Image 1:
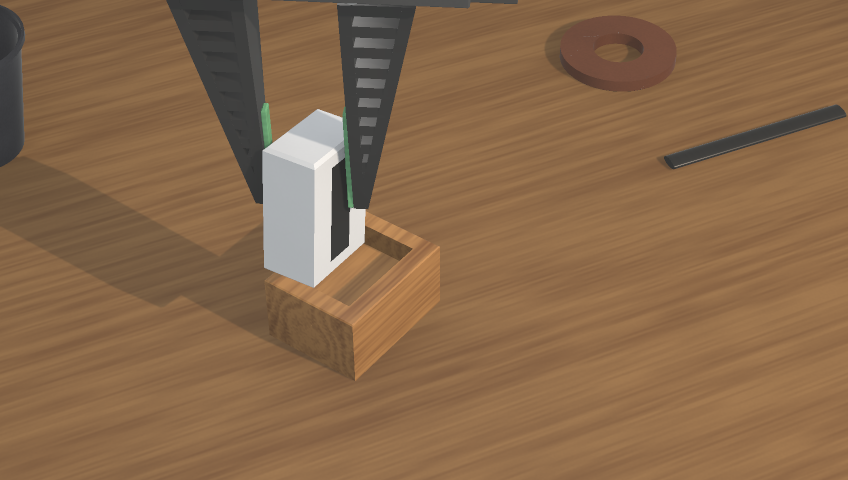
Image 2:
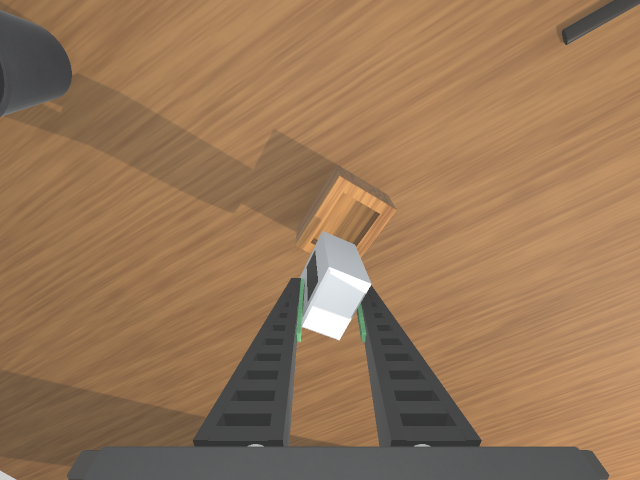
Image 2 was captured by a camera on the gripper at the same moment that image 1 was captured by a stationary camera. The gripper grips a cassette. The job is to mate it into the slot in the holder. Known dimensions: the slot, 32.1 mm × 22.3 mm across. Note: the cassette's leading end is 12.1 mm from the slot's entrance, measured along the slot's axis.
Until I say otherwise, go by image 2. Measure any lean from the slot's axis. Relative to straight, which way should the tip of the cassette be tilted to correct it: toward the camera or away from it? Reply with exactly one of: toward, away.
toward
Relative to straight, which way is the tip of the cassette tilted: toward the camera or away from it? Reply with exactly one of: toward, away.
away
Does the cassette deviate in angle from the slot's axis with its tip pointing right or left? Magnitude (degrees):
Left, 3°
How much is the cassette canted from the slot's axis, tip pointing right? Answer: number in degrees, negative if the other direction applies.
-3
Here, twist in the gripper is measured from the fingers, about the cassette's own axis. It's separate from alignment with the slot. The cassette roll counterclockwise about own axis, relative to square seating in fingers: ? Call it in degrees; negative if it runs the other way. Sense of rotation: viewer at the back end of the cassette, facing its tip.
-25
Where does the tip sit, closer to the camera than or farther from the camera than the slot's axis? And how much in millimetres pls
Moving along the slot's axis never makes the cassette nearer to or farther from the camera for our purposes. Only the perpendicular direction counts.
Farther, 10.8 mm
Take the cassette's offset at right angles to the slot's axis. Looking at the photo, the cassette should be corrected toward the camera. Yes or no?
Yes
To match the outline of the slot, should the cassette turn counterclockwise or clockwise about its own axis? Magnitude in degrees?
Clockwise, 6°
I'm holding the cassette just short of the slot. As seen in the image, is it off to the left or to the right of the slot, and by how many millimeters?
To the left, 10.9 mm
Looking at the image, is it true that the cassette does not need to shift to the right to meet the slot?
No
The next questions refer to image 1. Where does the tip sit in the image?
[314, 257]
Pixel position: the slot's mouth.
[353, 262]
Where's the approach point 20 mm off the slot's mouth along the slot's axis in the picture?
[350, 213]
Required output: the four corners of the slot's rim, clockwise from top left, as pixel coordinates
[292, 276], [356, 221], [413, 248], [349, 306]
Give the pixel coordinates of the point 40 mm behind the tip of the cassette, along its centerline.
[315, 143]
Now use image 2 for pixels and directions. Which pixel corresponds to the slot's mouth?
[344, 228]
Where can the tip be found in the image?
[326, 260]
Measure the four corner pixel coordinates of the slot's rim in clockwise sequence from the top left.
[343, 192], [380, 213], [345, 261], [310, 242]
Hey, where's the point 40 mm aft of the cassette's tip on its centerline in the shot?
[333, 303]
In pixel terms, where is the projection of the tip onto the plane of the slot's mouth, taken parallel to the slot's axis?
[326, 249]
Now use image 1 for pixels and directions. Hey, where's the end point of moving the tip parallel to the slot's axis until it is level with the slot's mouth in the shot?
[316, 287]
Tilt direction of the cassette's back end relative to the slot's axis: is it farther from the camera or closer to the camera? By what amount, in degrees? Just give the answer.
Farther, 6°
